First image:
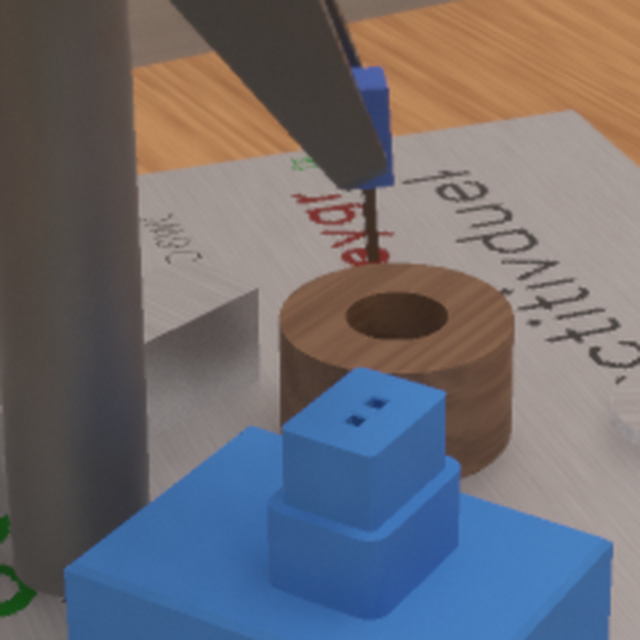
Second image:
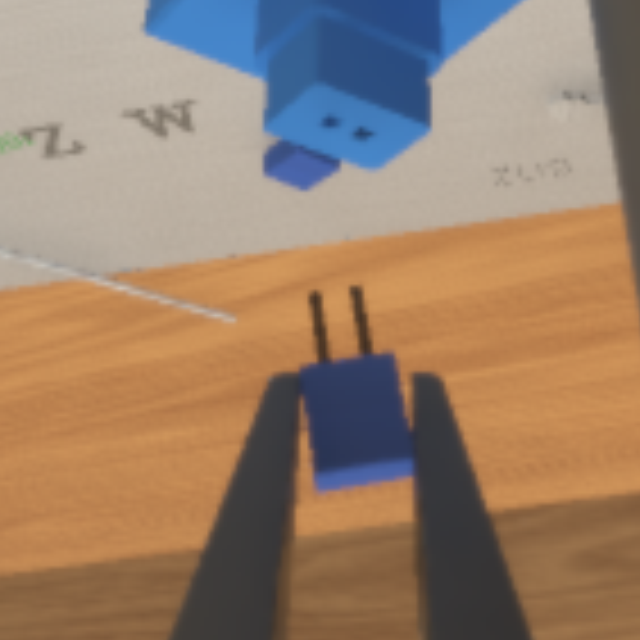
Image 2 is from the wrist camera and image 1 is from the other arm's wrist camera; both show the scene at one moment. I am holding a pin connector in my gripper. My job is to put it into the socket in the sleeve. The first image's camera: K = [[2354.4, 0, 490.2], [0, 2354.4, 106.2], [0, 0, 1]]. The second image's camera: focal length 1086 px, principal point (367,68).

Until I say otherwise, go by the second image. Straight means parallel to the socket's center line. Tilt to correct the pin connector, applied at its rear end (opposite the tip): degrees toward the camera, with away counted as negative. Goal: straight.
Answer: -3.2°
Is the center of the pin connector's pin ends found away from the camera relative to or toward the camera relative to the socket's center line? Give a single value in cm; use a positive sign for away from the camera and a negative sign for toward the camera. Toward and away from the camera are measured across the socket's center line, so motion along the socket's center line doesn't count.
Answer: 0.09
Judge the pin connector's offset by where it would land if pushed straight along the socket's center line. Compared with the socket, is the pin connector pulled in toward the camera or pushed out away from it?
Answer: Pushed out
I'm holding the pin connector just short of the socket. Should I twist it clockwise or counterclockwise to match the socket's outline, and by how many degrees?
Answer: Clockwise, 35.3 degrees.
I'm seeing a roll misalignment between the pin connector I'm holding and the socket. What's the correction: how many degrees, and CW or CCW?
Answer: 35.3° CW
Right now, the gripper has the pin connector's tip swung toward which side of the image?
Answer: Left
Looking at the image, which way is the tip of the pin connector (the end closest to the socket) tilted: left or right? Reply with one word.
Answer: left
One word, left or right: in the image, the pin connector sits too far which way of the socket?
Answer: left
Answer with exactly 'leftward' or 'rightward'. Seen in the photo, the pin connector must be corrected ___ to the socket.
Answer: rightward
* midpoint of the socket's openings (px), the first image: (365,410)
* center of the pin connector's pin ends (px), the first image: (372,254)
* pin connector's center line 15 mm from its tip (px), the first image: (364,139)
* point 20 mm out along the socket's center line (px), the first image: (365,272)
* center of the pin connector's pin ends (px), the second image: (334,291)
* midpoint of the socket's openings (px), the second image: (347,129)
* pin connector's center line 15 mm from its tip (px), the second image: (353,408)
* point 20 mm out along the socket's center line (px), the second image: (345,264)
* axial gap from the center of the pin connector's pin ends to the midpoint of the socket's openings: 2.32 cm
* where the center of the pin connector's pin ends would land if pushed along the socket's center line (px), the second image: (337,133)
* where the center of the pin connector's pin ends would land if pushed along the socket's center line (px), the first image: (372,415)
